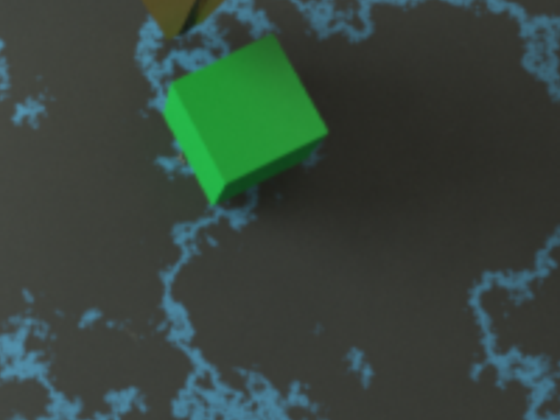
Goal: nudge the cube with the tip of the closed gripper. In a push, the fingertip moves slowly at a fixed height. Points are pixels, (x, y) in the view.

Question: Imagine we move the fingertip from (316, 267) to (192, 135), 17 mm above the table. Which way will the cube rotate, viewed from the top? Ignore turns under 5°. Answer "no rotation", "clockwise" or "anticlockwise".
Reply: clockwise
